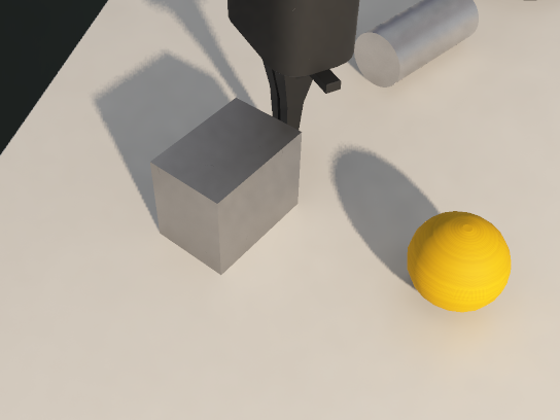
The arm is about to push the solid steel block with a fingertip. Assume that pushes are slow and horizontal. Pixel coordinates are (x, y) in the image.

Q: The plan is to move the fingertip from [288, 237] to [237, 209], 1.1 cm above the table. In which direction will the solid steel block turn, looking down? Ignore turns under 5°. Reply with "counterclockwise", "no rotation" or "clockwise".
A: no rotation
